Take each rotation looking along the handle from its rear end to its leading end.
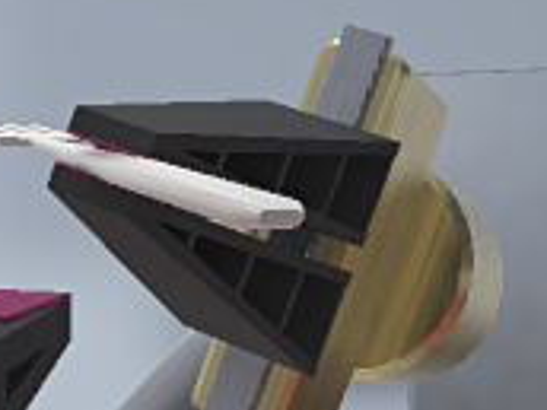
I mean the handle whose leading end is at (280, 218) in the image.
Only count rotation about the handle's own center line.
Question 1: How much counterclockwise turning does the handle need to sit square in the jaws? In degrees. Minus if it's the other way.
19
